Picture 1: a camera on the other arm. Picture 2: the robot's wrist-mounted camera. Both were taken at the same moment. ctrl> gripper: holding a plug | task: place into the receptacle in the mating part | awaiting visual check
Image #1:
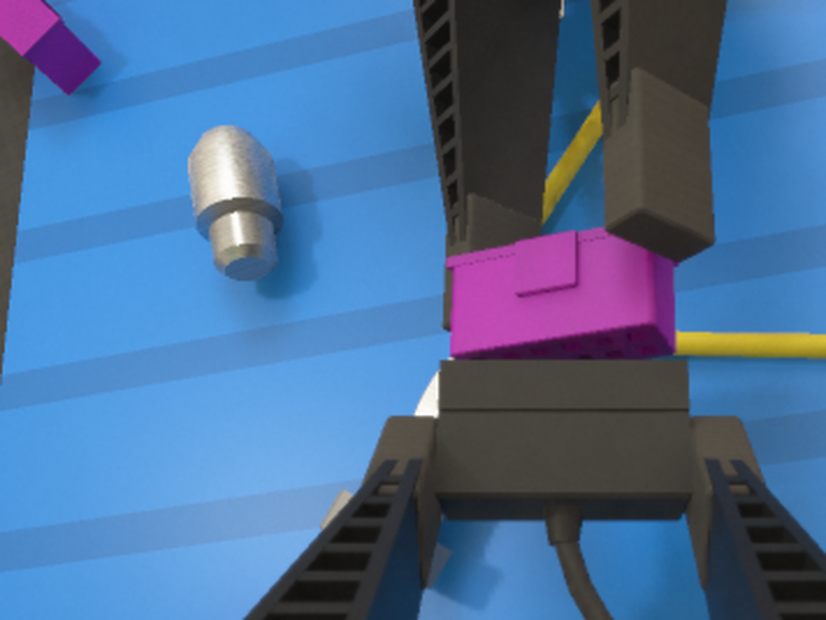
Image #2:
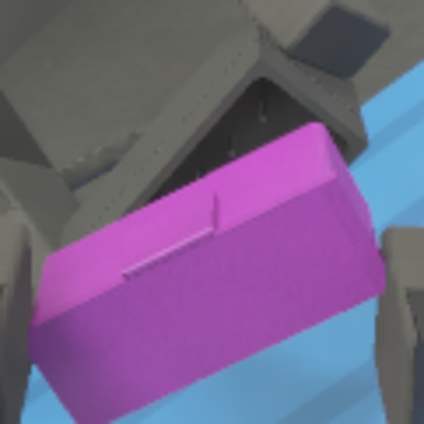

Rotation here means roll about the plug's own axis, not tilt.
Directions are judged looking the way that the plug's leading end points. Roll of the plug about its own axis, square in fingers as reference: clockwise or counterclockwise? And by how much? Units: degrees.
counterclockwise, 29°
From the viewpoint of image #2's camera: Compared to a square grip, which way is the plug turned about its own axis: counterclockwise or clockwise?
counterclockwise
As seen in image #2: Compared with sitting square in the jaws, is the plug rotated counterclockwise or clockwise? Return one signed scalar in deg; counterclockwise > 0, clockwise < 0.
+29
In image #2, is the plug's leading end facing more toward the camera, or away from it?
away
